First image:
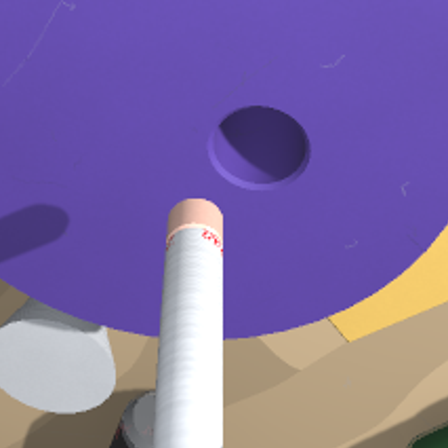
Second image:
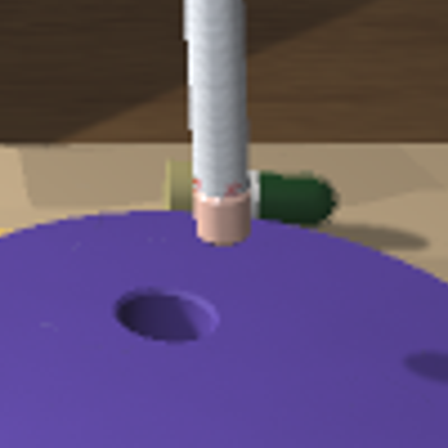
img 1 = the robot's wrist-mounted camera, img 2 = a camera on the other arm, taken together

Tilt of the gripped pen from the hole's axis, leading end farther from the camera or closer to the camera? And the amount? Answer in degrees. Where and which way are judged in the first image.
farther, 6 deg

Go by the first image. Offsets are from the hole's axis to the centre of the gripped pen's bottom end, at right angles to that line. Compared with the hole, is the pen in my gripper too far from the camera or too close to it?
It's too far from the camera.

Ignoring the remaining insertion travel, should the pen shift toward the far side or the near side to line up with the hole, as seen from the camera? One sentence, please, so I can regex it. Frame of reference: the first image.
It should shift toward the near side.

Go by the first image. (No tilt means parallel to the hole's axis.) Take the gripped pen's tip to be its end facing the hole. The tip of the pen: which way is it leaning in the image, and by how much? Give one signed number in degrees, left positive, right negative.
5°

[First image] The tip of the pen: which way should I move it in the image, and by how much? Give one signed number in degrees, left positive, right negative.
-5°

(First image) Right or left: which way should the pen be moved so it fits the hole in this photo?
right

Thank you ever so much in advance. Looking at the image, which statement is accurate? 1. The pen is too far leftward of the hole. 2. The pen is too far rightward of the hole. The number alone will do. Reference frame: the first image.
1

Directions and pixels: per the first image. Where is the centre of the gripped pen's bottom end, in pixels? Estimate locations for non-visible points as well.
(195, 217)

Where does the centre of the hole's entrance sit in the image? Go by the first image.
(258, 149)

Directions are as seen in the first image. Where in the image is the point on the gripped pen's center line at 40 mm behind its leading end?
(188, 401)

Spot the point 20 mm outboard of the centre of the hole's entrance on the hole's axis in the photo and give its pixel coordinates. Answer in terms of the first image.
(247, 227)

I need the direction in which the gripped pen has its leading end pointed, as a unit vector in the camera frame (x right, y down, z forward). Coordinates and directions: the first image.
[-0.08, -0.62, 0.78]

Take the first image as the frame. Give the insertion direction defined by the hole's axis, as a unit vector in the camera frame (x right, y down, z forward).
[0.03, -0.68, 0.73]

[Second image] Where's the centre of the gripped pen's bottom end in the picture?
(224, 236)

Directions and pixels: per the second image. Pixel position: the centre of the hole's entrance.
(165, 313)

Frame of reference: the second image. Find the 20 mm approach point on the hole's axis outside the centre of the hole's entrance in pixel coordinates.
(176, 201)

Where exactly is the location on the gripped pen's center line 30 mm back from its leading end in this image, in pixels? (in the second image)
(216, 55)

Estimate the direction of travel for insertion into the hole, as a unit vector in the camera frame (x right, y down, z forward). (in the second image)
[-0.05, 0.95, 0.31]

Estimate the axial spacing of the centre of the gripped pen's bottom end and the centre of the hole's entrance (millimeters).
16.4 mm

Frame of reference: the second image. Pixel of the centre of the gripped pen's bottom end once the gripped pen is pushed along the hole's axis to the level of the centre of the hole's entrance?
(214, 330)

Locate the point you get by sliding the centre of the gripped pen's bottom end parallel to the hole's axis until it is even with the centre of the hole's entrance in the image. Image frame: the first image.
(208, 154)
